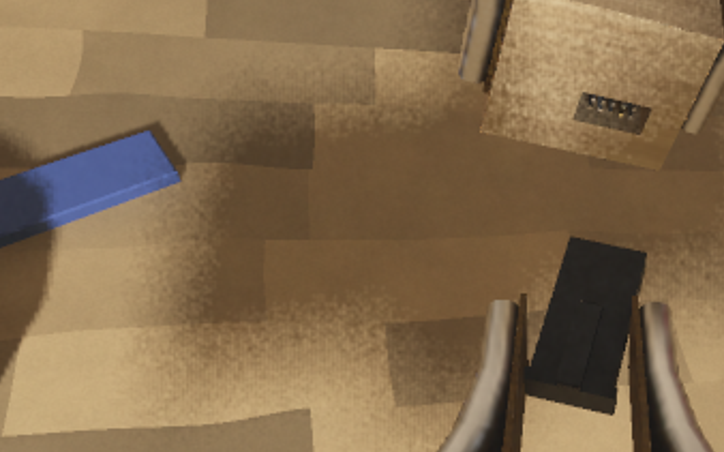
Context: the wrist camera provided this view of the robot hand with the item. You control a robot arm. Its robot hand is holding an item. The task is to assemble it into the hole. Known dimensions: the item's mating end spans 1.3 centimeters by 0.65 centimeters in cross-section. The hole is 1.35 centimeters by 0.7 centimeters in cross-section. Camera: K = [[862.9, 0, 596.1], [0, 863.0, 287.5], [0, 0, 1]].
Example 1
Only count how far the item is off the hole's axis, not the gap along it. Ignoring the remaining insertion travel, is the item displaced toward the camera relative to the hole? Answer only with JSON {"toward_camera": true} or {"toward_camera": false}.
{"toward_camera": false}
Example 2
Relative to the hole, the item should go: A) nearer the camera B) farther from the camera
A
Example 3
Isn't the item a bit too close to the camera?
No
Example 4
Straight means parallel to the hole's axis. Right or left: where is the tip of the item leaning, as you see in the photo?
right
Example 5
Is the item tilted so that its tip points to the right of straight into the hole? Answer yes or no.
yes
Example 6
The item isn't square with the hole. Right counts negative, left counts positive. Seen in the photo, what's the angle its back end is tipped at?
14°
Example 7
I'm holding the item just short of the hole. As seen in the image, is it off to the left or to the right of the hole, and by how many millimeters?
To the left, 1.0 mm
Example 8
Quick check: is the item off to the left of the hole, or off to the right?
It's off to the left.
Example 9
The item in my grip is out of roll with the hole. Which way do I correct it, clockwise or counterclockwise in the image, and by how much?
Clockwise, by 15°.
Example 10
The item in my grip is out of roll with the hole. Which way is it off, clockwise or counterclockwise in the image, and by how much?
Counterclockwise, by 15°.
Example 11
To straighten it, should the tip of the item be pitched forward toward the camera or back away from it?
The tip should be pitched back away from the camera.
